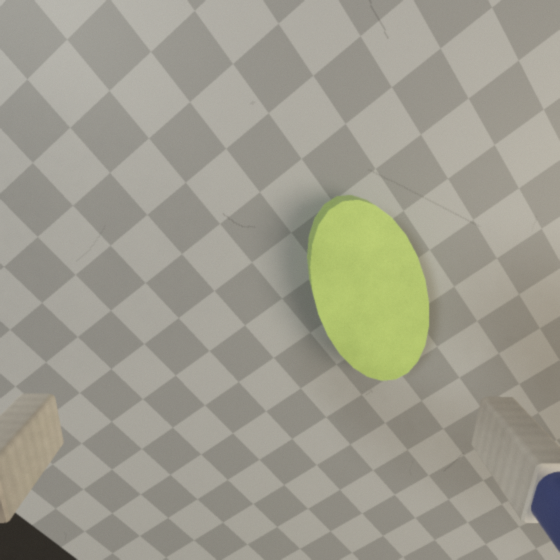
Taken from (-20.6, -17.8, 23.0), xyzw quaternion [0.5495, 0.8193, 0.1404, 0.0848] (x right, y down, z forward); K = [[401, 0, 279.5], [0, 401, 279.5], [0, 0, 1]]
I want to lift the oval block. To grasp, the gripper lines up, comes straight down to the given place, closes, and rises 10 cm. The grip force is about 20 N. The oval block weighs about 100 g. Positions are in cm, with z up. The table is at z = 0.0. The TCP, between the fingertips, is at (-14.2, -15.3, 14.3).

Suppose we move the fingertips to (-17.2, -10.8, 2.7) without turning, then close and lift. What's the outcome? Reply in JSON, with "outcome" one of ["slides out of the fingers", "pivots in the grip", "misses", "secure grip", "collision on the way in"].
{"outcome": "misses"}

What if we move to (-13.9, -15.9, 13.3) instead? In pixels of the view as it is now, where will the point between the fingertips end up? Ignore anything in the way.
(247, 397)

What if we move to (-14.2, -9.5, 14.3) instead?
(460, 483)

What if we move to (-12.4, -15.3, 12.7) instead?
(248, 431)

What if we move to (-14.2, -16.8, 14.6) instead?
(213, 411)
